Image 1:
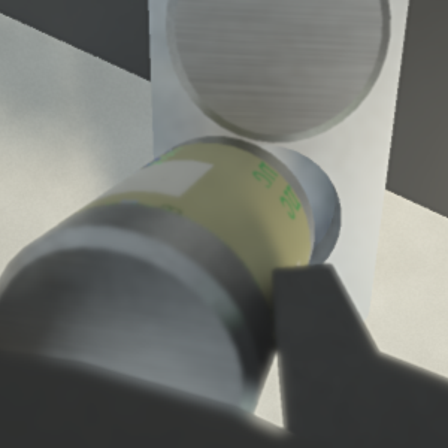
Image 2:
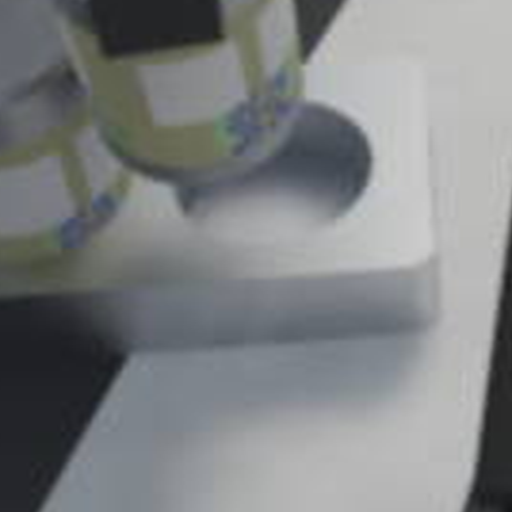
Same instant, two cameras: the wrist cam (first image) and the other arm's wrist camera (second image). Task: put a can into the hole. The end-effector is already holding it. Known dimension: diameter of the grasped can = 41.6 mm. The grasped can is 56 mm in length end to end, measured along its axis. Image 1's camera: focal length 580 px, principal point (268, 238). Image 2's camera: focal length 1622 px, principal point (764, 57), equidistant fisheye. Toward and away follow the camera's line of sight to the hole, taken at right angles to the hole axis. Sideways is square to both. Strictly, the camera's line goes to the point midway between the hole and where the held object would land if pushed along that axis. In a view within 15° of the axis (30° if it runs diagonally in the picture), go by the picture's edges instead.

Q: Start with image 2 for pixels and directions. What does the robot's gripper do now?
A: Swing the can's back end 13° away from the camera, pivoting on its leading end. Move the can 11.4 mm right and 7.5 mm away from the camera. Then slide it straight in.
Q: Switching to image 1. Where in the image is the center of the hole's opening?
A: (264, 220)
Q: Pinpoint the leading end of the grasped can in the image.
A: (225, 223)
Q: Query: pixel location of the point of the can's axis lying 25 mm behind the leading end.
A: (188, 271)
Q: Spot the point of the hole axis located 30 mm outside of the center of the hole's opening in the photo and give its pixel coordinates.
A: (265, 265)
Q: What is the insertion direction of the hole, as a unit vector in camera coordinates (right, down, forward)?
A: [-0.01, -0.38, 0.93]
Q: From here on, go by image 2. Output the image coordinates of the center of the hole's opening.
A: (272, 168)
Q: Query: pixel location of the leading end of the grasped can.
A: (200, 100)
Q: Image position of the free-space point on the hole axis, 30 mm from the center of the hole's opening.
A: (250, 58)
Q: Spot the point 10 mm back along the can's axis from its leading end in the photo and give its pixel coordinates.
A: (192, 69)
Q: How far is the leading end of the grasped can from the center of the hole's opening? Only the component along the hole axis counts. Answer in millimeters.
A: 28.6 mm
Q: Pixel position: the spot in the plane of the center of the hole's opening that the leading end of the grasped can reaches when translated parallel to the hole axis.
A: (224, 204)
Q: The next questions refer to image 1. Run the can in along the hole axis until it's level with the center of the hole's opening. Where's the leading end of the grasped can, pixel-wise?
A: (231, 186)
